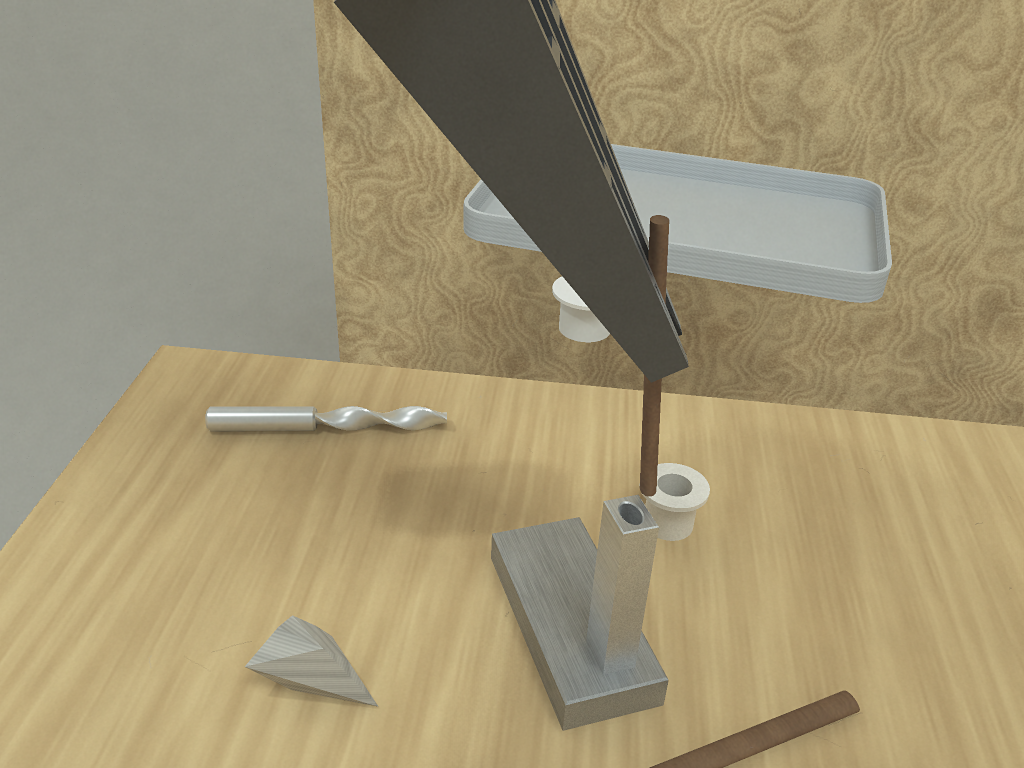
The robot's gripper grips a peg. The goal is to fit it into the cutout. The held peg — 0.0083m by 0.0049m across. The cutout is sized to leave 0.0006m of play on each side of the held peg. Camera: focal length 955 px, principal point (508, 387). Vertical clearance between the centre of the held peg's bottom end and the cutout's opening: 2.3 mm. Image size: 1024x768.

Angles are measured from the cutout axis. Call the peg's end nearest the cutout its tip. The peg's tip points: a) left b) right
b
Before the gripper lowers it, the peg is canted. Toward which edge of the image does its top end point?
Left
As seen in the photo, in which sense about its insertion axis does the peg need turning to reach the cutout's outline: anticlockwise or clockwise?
anticlockwise
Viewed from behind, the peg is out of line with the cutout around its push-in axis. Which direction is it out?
Clockwise
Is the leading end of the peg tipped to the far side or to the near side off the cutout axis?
Near side
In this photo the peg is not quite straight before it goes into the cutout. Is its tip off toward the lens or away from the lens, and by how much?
Toward the lens, 7°
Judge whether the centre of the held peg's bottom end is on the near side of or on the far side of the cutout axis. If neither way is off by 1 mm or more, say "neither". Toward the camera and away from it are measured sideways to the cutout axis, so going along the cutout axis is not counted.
Far side
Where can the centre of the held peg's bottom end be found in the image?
(648, 488)
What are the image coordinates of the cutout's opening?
(631, 512)
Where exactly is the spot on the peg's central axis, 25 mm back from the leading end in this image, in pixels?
(651, 413)
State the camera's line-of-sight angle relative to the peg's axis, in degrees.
57
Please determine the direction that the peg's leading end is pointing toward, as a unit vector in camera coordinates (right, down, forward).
[0.03, 0.89, 0.45]
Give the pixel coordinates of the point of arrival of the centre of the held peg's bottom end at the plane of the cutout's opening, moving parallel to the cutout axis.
(647, 494)
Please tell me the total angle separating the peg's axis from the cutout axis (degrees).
9
